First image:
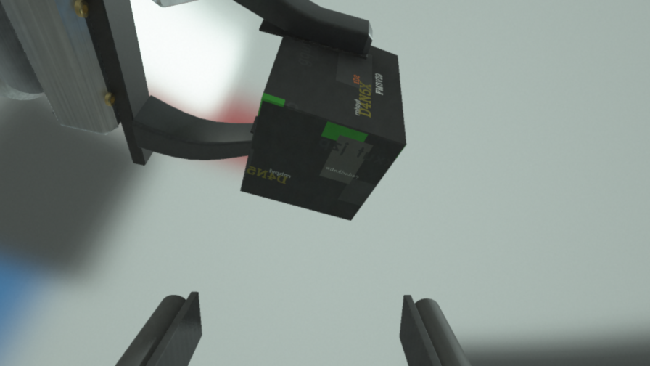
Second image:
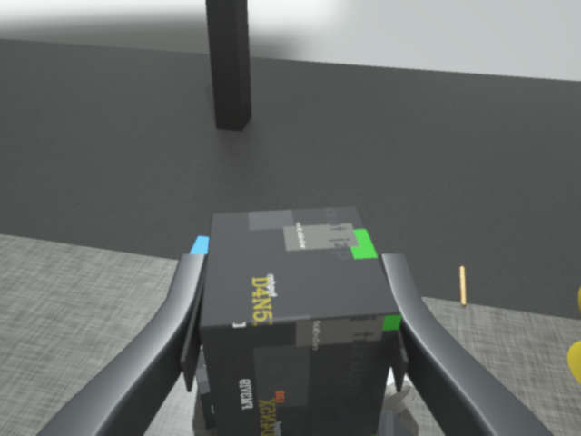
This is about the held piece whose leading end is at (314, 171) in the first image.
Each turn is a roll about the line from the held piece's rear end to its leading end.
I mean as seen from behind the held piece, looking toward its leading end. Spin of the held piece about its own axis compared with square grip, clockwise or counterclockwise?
counterclockwise
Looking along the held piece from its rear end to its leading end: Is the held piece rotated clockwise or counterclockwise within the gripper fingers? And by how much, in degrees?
counterclockwise, 5°
